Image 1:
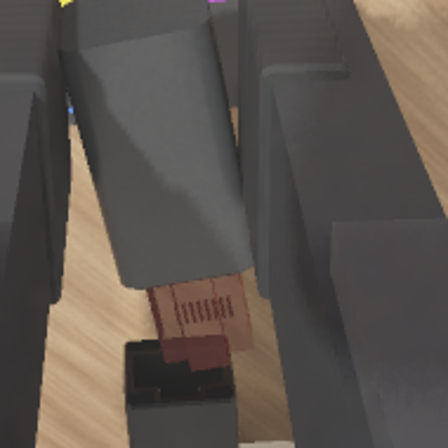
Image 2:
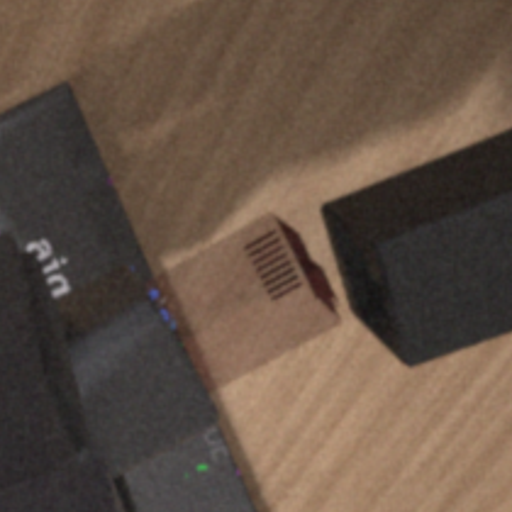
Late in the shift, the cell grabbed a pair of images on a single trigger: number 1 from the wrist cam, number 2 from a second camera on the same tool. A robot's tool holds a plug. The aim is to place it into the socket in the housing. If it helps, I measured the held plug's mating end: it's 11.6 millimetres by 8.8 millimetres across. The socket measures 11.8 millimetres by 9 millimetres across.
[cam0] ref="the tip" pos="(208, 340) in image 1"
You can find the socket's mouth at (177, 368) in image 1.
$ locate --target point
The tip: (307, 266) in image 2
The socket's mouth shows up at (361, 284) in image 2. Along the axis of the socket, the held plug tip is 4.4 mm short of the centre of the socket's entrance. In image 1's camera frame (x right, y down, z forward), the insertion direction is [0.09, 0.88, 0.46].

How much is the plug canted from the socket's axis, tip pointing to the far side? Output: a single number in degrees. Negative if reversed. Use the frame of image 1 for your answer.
3.6

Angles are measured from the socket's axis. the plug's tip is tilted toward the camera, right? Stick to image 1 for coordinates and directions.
no

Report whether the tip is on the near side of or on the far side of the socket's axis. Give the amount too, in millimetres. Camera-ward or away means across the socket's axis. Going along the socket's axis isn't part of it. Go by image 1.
0.0 mm
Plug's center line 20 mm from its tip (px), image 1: (179, 219)
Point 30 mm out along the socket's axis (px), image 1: (162, 174)
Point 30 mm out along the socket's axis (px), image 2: (84, 388)
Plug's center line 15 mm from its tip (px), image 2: (174, 339)
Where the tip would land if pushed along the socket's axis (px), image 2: (351, 249)
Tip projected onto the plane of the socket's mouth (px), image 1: (210, 366)
